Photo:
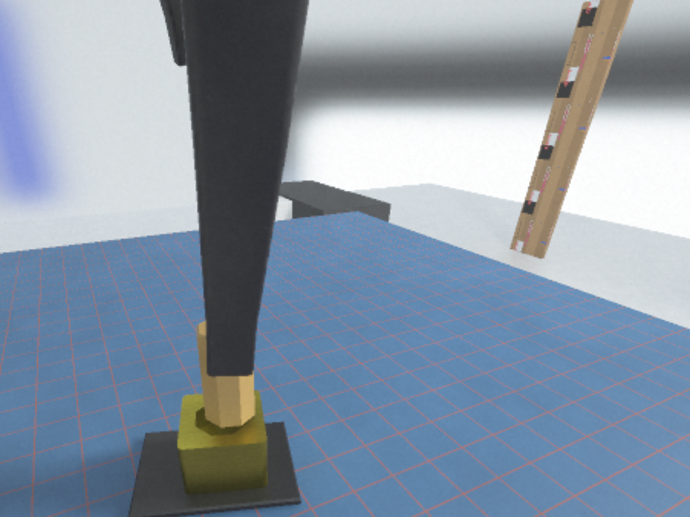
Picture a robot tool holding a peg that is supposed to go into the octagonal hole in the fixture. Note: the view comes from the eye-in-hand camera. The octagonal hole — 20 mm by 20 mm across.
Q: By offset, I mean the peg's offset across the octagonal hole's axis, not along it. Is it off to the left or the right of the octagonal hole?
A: right

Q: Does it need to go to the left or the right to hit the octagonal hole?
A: left

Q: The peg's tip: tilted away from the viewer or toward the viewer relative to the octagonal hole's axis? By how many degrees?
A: 0 degrees
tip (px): (230, 411)
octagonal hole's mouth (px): (221, 416)
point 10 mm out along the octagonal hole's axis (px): (220, 395)
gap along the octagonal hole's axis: 2 mm
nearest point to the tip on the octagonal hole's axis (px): (221, 412)
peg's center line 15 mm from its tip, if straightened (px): (227, 379)
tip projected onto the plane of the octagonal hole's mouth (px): (230, 415)
